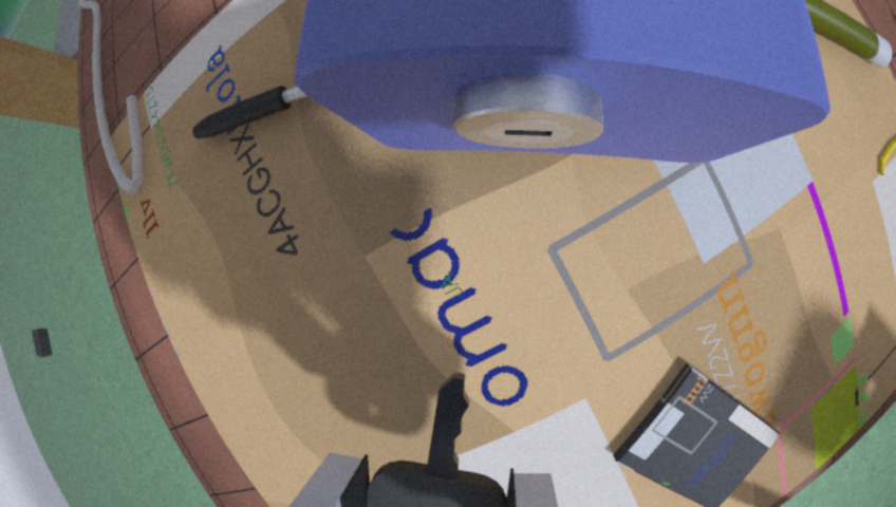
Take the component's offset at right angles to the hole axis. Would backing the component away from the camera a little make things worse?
Yes
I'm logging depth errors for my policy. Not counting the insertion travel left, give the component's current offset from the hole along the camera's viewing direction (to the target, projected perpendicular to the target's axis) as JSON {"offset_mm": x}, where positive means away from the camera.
{"offset_mm": 9}
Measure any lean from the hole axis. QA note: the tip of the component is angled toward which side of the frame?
Right
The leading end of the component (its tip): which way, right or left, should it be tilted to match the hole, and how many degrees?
Left, 6.4°
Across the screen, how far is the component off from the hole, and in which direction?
9 mm to the left
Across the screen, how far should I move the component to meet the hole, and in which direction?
9 mm to the right
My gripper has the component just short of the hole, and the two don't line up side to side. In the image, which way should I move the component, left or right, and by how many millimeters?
Right, 9 mm
